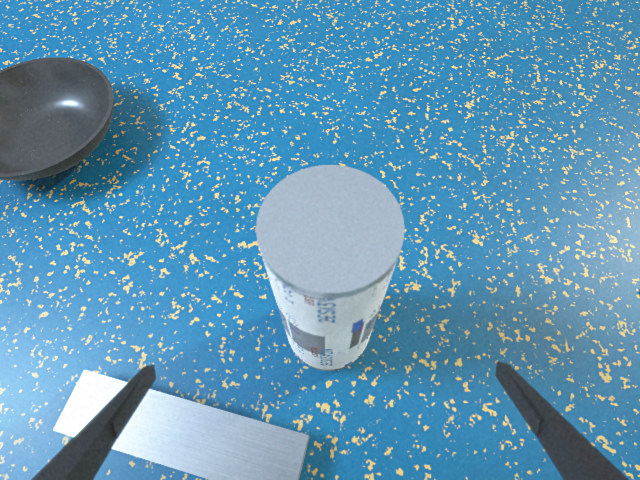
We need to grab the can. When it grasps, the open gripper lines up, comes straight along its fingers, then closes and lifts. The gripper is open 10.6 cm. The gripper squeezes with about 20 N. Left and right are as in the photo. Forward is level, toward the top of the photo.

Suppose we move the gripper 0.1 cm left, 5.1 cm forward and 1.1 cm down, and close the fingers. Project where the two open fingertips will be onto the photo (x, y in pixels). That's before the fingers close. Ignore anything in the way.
(187, 242) and (456, 239)

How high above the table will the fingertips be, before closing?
11.8 cm

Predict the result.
It's held firmly, and lifts cleanly.
